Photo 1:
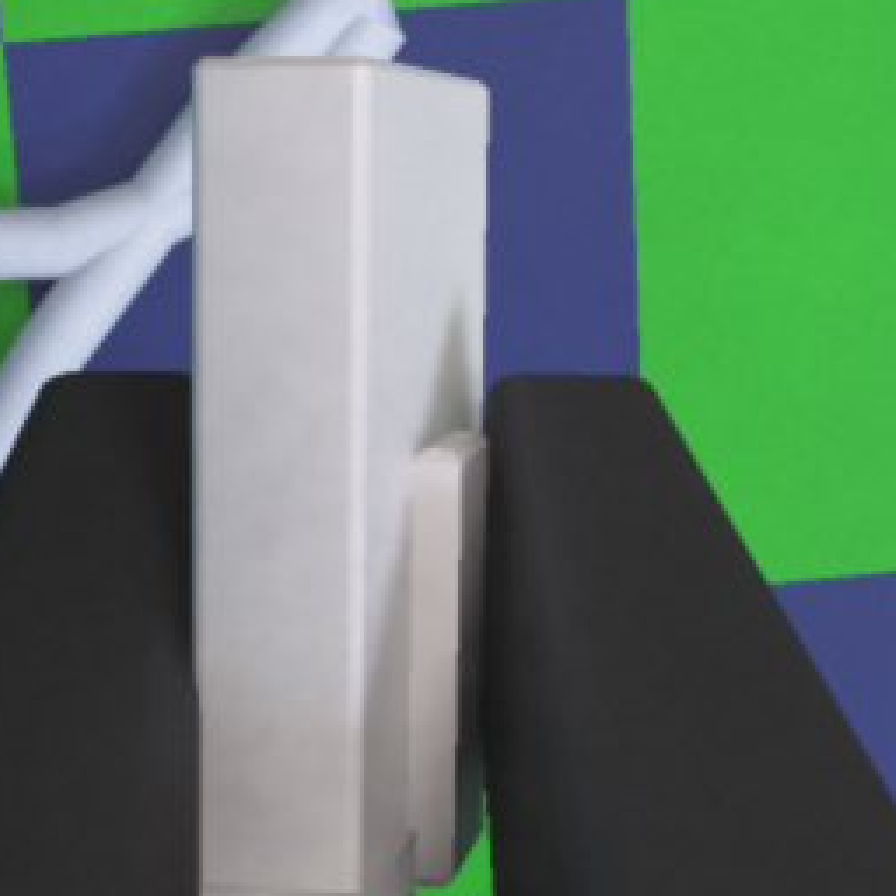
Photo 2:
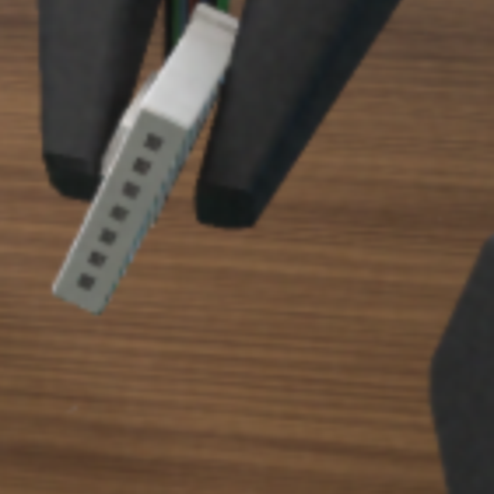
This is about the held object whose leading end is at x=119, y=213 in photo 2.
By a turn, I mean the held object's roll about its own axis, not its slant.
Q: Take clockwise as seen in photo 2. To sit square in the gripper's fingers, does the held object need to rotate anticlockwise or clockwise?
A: anticlockwise
